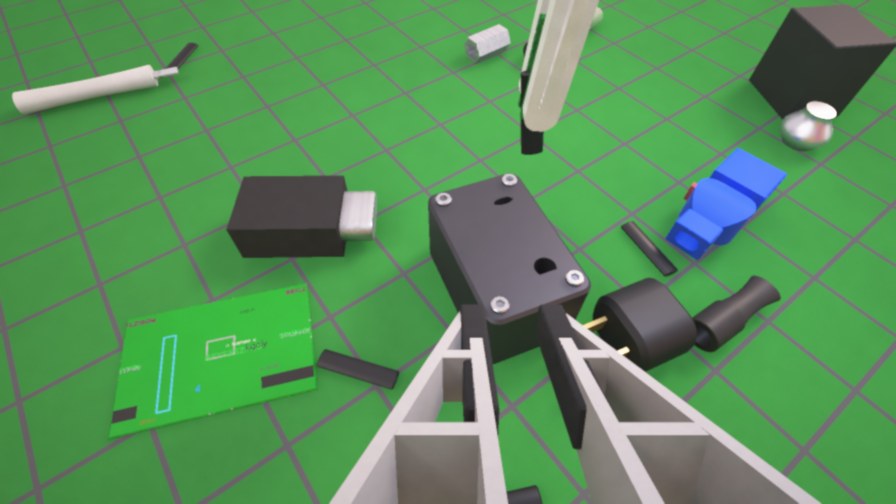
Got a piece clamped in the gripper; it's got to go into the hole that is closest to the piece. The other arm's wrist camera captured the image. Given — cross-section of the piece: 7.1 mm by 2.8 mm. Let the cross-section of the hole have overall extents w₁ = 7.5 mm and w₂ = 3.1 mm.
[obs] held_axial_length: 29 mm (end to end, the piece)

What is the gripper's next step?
Swing the piece's back end 8° right, pivoting on its lower end. Twist it 22° counterclockwise, as seen from its back end. Move the piece 6.8 mm left and 0.6 mm to the far side. Then push it straight in.

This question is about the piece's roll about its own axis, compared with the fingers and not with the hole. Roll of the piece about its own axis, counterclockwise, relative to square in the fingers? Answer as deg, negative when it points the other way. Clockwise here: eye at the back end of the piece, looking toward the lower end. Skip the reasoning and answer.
0

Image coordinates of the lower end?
x=531, y=153

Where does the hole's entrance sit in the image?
x=503, y=200

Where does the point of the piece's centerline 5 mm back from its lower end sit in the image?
x=532, y=140

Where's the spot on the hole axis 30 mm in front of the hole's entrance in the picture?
x=512, y=136

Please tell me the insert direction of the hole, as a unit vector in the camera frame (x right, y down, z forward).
[-0.01, 0.59, 0.81]

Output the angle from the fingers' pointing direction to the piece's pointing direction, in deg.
12°

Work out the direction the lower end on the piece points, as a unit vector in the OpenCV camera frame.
[0.13, 0.61, 0.78]

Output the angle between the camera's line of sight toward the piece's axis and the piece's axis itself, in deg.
49°

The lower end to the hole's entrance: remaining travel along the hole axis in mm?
24.9 mm

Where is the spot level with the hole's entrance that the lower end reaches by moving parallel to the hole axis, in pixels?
x=521, y=204
